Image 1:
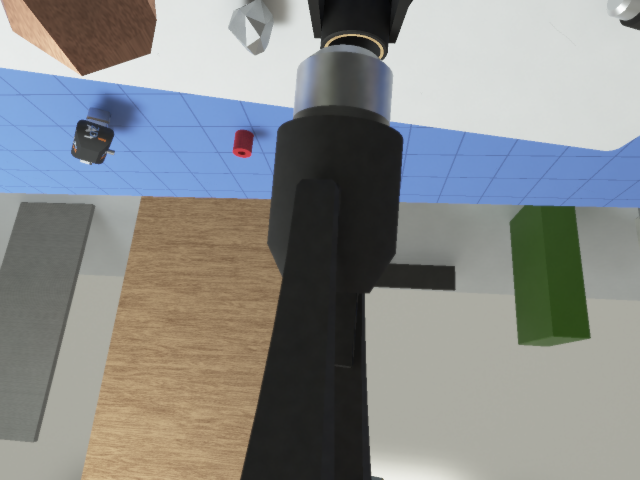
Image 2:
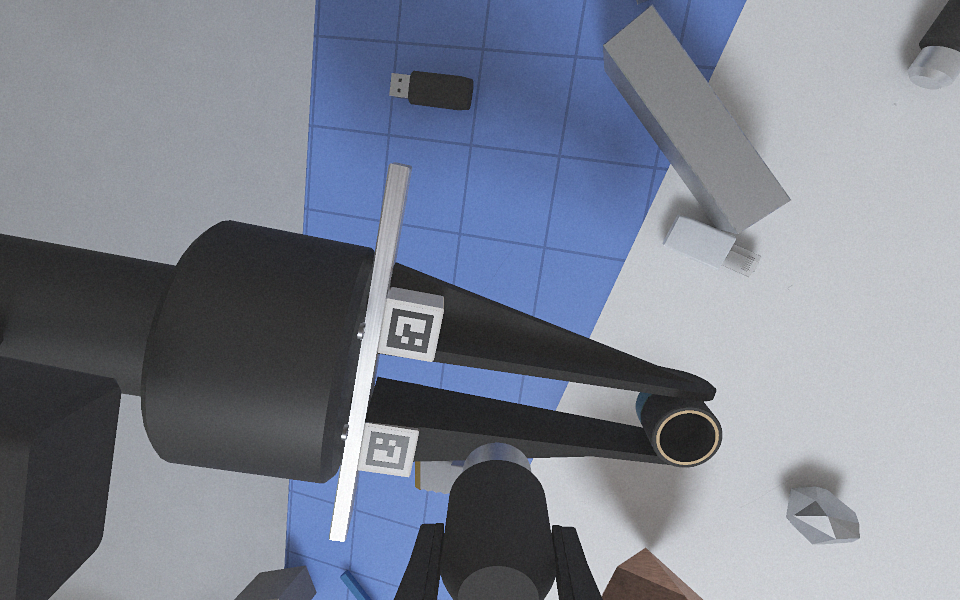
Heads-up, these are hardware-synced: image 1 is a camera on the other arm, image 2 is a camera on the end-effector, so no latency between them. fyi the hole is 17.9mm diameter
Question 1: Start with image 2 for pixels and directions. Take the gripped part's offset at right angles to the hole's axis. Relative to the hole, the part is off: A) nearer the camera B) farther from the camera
A

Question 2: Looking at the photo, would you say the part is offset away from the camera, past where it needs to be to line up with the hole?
No

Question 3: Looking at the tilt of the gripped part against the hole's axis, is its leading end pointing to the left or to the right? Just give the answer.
Left

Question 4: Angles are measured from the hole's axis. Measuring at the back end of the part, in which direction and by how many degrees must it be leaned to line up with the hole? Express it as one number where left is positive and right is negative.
+2°
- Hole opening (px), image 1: (353, 51)
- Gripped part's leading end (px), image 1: (345, 62)
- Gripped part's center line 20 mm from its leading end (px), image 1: (337, 171)
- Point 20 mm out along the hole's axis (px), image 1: (348, 108)
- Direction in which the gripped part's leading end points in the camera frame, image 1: [0.08, -0.99, 0.08]
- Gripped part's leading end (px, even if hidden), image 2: (496, 467)
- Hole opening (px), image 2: (687, 437)
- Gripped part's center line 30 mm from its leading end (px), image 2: (497, 554)
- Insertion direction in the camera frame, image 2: [0.06, -0.26, 0.96]
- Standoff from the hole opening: 38.6 mm
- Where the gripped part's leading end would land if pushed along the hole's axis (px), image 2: (500, 399)
